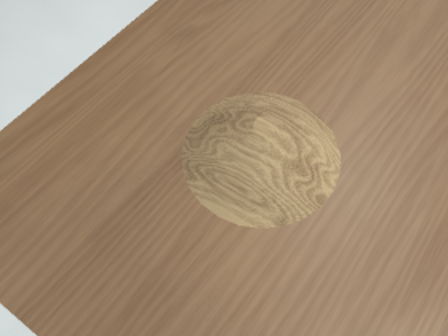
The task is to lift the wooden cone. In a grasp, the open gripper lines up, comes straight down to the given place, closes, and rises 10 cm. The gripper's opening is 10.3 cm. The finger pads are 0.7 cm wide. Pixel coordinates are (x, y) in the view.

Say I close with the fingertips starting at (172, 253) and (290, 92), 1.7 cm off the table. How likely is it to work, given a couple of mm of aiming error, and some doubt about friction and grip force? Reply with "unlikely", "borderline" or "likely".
unlikely
